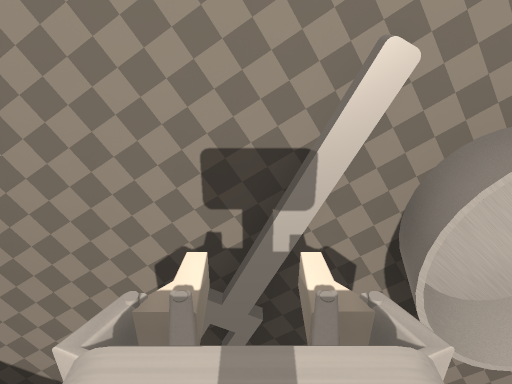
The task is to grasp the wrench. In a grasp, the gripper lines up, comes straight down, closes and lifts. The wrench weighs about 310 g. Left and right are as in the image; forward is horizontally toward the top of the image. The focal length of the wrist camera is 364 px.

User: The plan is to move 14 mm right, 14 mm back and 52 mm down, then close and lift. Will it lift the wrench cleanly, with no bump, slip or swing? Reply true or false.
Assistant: true

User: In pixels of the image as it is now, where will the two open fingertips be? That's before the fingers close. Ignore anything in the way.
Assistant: (247, 226) and (313, 226)

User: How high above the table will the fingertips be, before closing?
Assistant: 5 mm
